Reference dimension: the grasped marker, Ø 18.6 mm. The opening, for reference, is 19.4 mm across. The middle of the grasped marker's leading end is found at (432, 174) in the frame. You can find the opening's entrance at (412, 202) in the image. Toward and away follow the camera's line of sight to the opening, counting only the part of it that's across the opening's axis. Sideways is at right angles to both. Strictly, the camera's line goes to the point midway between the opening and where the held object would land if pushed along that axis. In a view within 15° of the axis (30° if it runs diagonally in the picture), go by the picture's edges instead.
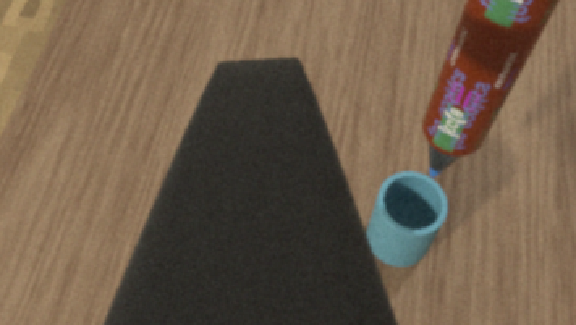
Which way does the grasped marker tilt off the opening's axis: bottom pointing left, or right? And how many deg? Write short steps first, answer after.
Bottom at (432, 174)
50 mm back along its center line: (470, 90)
If it were straight, that would be at (470, 90)
The difference has a component of 0.0 px left
At about 3.83 px/mm, that's 0.0 / 3.83 = 0.0 mm
Its top leans asin(0.0 / 50) = 0° that way
Final answer: 0°
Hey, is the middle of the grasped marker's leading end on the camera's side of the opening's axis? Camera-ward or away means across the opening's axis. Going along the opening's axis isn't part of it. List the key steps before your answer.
Bottom at (432, 174), opening at (412, 202)
Gap along the axis ≈ 6.2 mm
Pushed straight in, it lands at (429, 183)
Its miss has a component of 23.9 px away from the camera
Scale that way ≈ 2.63 px/mm
Offset = 23.9 / 2.63 = 9.1 mm
Final answer: No
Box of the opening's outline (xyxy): [383, 176, 442, 229]
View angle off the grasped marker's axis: 30°
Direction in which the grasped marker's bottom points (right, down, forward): [-0.02, 0.56, 0.83]
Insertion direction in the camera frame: [-0.02, 0.56, 0.83]
